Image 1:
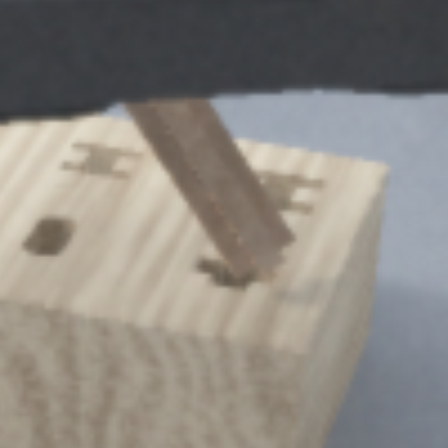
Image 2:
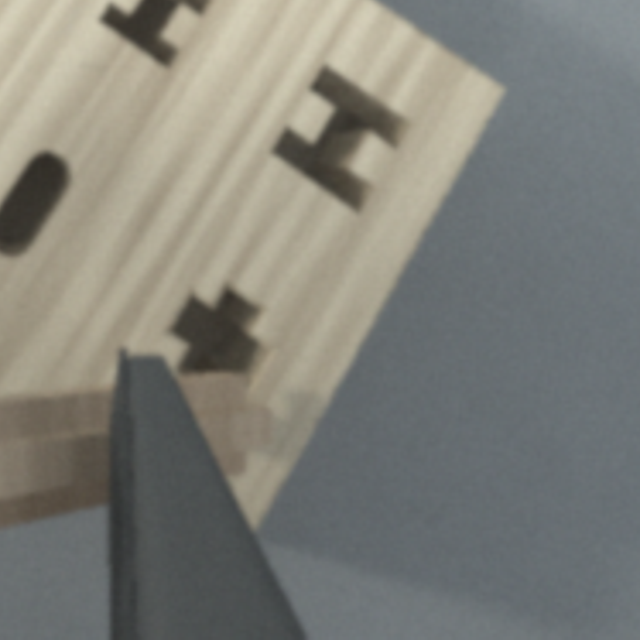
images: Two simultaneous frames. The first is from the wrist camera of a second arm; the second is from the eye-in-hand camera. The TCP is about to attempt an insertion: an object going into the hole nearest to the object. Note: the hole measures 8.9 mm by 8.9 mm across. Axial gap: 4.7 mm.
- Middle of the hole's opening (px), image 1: (236, 268)
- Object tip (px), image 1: (262, 254)
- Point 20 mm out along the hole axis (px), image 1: (252, 103)
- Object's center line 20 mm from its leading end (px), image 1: (174, 117)
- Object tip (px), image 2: (231, 422)
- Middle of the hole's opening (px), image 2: (220, 341)
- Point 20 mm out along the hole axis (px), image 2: (253, 371)
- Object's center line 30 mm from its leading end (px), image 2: (53, 451)
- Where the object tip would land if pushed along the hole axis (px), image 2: (224, 413)
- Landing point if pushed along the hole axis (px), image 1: (258, 292)

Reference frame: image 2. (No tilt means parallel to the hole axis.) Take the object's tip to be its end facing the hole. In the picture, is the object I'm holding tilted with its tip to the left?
No

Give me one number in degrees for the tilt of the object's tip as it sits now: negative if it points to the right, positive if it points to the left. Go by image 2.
-33°

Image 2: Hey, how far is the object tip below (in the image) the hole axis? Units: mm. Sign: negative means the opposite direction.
6

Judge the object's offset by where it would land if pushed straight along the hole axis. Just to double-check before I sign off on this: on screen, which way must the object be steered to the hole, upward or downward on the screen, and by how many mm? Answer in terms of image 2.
Upward, 6 mm

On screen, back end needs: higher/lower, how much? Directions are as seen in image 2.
Lower, 4°

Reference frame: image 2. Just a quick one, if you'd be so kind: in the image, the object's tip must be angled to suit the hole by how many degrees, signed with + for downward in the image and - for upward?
-4°

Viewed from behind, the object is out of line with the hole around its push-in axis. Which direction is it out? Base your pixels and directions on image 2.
Counterclockwise

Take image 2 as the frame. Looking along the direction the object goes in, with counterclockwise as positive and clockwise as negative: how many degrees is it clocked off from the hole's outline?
33°

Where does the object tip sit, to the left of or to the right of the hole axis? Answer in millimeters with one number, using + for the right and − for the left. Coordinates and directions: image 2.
0
